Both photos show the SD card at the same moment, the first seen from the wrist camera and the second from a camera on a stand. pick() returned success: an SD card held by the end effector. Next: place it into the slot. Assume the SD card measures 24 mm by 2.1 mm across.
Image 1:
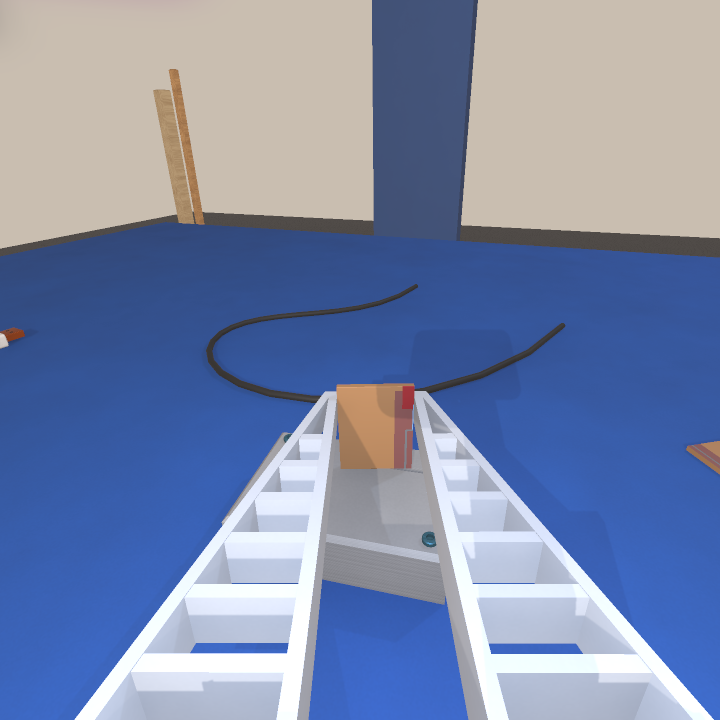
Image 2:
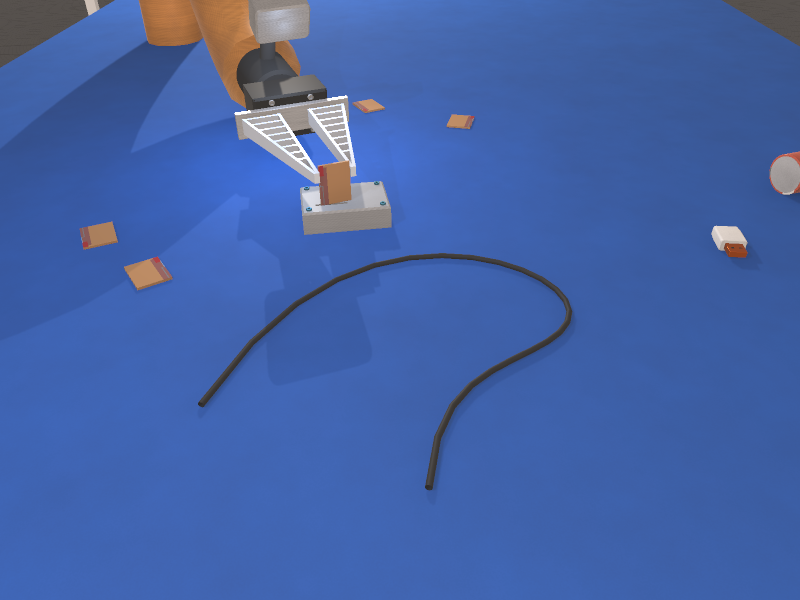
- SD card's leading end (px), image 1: (376,467)
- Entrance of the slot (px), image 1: (387,466)
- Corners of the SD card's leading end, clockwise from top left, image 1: (340,465), (410,464), (411,468), (340,469)
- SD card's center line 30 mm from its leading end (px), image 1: (375,390)
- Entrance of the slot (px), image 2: (331,203)
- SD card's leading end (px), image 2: (336,202)
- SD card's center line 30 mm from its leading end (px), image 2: (333,165)
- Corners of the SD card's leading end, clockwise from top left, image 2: (320,204), (350,198), (351,200), (321,205)
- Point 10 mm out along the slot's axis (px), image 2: (330,192)
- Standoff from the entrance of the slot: 0.1 mm
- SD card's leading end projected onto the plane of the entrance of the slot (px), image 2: (336,202)
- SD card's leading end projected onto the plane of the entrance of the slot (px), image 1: (376,467)

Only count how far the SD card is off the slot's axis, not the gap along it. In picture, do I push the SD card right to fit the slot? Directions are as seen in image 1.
Yes

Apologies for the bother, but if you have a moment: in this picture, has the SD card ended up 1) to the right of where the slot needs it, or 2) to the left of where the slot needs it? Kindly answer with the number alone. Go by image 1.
2

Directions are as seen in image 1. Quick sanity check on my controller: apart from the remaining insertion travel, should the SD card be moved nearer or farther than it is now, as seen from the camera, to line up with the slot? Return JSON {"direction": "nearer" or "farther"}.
{"direction": "farther"}

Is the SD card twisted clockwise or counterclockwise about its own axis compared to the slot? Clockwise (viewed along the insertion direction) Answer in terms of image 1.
Counterclockwise
